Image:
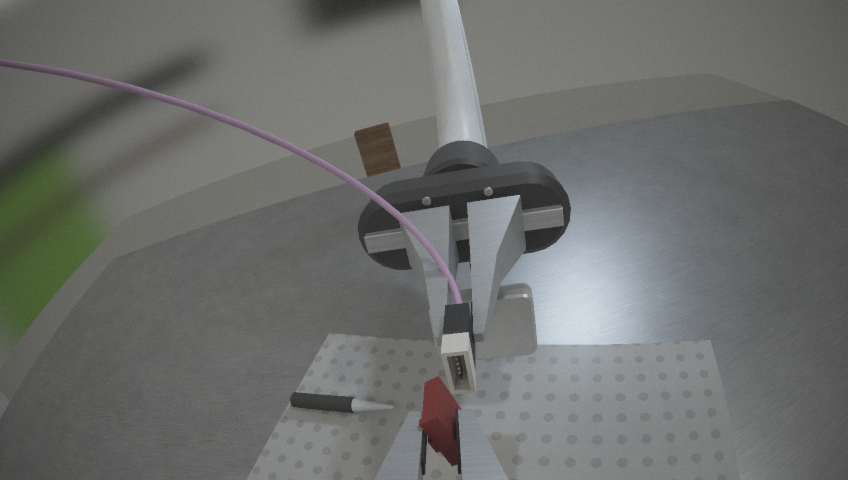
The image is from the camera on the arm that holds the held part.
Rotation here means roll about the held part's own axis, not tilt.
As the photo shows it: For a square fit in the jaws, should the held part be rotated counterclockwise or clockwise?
Clockwise

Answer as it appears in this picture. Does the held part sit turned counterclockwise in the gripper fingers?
Yes
